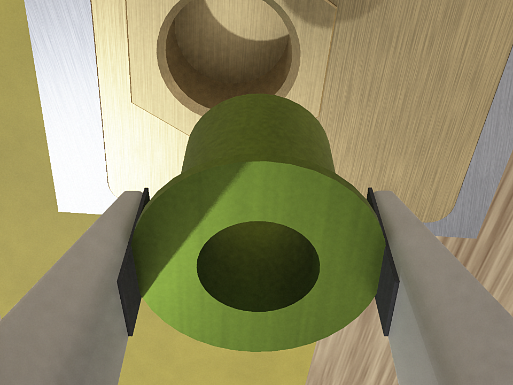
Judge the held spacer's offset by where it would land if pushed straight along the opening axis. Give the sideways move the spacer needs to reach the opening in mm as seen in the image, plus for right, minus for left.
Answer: -8 mm
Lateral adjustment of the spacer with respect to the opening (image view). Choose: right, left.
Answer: Left
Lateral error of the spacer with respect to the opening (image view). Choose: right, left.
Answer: Right
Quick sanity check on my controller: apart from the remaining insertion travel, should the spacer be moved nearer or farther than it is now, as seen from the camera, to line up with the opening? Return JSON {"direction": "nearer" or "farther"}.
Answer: {"direction": "nearer"}
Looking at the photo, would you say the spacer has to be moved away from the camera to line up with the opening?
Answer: No
